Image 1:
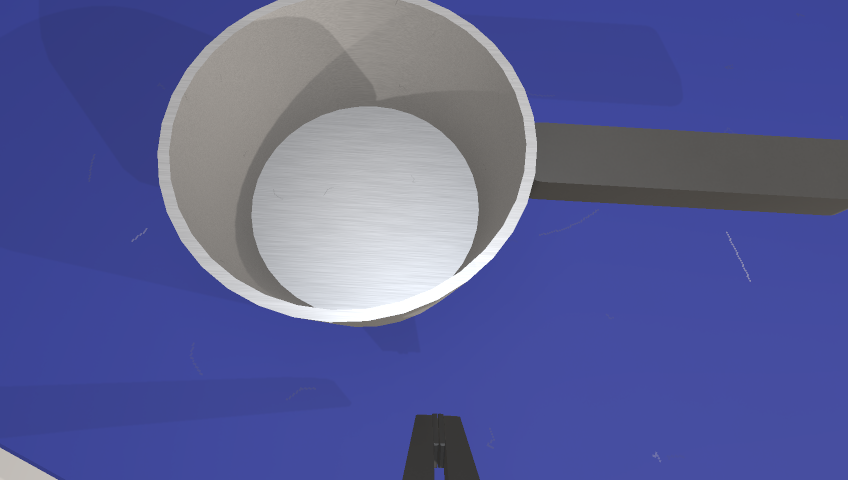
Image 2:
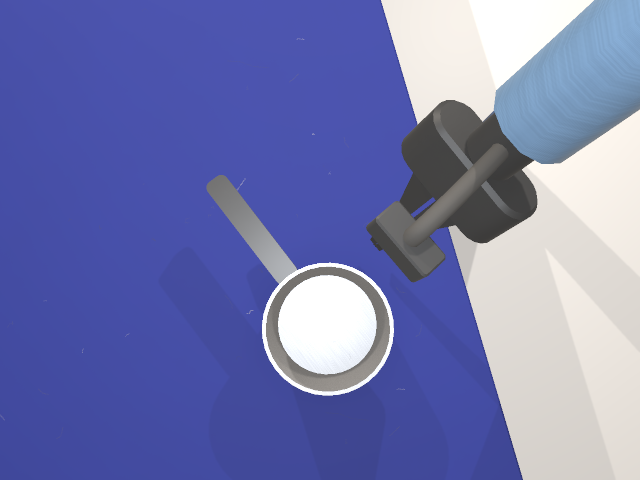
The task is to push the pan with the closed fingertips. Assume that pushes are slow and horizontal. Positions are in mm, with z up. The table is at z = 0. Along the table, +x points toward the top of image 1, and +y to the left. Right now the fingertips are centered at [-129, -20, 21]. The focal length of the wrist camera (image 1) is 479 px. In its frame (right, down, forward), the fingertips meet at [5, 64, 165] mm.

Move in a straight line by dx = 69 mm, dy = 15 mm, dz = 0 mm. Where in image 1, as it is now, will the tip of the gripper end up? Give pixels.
[396, 235]

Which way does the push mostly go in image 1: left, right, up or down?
up

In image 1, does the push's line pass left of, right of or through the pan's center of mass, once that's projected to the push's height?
Through it

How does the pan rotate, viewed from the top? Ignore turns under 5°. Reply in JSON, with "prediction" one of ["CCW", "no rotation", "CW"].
{"prediction": "no rotation"}

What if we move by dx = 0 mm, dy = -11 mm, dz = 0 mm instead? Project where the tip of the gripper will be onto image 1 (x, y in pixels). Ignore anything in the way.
[467, 424]

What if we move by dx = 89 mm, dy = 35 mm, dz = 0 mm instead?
[348, 187]

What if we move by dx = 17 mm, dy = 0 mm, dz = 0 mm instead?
[436, 371]
